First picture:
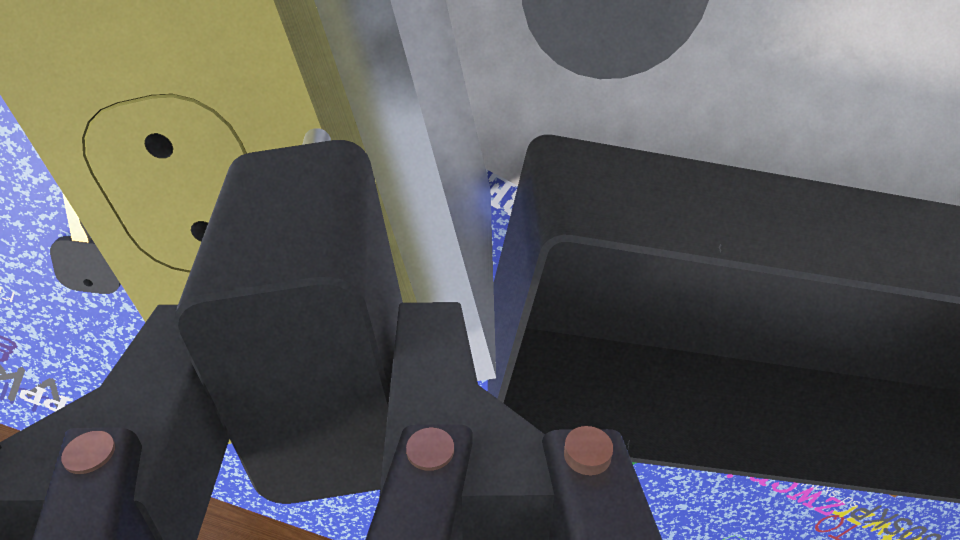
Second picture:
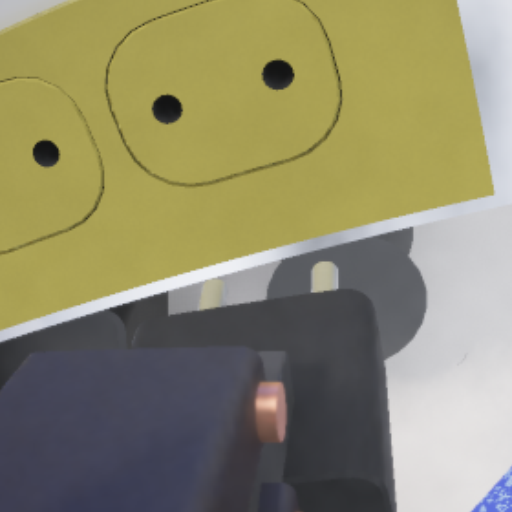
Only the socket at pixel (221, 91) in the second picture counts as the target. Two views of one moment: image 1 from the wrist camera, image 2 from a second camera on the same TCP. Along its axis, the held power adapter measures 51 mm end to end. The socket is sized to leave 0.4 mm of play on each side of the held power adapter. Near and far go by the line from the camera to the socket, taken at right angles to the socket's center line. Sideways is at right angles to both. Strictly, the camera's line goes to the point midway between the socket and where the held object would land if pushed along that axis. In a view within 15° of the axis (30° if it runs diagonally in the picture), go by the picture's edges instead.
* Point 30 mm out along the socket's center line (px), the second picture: (188, 158)
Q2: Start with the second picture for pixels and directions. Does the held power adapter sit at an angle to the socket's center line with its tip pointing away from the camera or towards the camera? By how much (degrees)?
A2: Towards, 6 deg
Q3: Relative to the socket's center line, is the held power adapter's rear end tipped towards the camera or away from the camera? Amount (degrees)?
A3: Away, 6 deg
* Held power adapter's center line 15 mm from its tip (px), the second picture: (263, 337)
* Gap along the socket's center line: 9 mm
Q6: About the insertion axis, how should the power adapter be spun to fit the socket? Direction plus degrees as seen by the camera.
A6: CCW 6°
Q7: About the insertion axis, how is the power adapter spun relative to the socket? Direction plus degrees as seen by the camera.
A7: CW 6°
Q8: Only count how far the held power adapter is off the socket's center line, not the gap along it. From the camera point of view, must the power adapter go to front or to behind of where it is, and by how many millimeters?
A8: To front, 27 mm
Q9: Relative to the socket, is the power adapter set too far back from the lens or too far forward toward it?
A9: Too far back from the lens, 27 mm.
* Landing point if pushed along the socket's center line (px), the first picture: (339, 164)
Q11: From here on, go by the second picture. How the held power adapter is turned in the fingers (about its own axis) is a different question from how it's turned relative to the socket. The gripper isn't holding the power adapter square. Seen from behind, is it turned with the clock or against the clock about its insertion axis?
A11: It's turned against the clock.
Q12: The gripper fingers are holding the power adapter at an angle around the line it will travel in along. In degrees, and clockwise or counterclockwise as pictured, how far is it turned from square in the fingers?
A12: 6 degrees, counterclockwise
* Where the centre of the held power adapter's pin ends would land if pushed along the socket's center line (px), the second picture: (273, 253)
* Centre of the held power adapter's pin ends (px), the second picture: (269, 278)
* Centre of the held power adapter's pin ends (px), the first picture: (331, 188)
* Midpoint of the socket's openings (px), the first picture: (182, 190)
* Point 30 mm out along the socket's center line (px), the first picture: (116, 286)
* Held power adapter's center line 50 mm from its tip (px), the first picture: (304, 399)
